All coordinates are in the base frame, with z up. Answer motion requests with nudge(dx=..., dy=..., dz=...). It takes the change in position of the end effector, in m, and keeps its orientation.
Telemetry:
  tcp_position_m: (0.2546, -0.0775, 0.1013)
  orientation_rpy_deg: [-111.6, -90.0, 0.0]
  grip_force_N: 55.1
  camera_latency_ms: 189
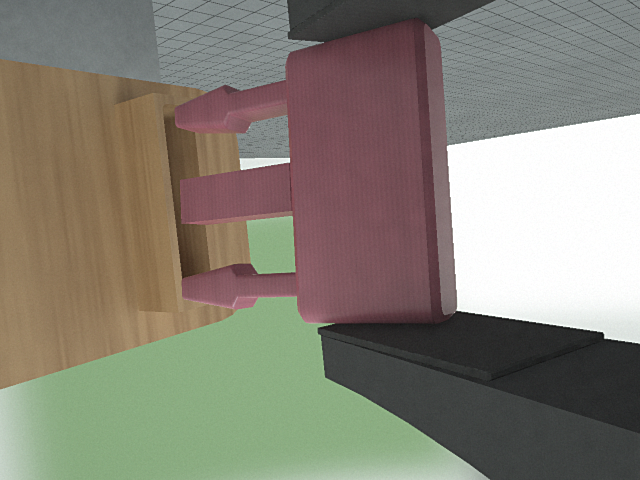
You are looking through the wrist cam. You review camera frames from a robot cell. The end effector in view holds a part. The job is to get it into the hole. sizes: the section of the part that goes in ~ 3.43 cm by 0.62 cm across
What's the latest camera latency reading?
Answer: 189 ms
